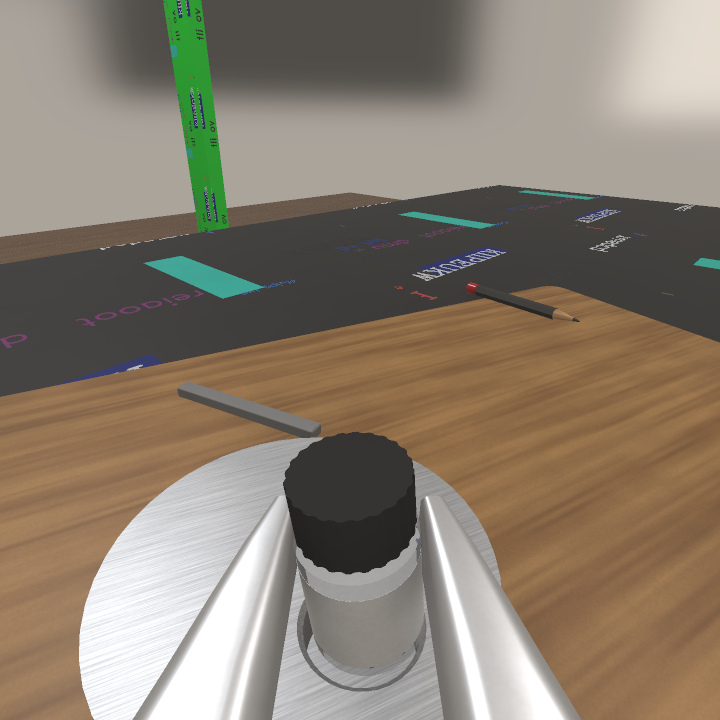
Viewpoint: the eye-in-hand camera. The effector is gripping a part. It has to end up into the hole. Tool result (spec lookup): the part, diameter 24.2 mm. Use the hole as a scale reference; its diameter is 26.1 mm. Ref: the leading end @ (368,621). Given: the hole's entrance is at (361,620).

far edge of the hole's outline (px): (363,570)
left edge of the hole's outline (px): (303,619)
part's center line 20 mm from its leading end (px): (360,559)
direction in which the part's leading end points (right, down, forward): [0.09, 0.88, 0.46]
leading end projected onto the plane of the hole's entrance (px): (368,624)
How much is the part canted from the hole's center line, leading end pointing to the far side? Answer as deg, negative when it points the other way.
0
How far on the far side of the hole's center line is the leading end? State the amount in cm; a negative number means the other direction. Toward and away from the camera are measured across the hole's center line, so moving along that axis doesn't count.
-0.1
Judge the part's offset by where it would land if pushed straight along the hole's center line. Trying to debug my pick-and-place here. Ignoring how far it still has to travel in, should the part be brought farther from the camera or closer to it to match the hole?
Farther
